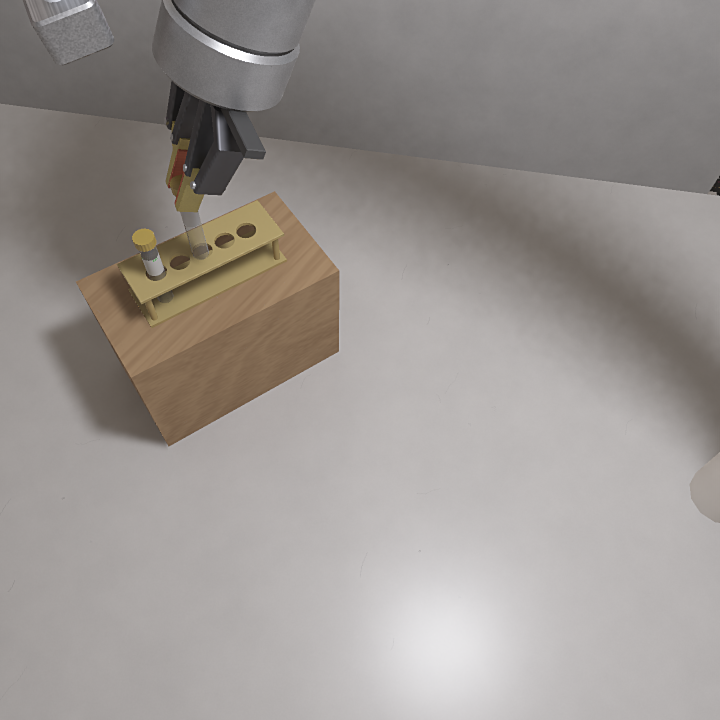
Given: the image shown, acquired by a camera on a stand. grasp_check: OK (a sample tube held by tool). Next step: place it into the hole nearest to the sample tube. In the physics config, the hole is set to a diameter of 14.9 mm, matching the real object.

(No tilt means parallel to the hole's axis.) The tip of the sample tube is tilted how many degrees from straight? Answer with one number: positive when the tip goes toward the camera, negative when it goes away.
+2°
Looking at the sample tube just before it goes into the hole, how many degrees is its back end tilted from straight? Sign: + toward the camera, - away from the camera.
-2°
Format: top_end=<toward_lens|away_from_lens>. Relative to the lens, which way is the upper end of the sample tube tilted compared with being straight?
top_end=away_from_lens
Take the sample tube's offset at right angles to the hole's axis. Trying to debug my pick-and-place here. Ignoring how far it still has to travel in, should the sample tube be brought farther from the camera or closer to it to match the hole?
Farther
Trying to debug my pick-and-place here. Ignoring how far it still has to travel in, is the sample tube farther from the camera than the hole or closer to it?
Closer
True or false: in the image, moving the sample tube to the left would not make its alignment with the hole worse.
False
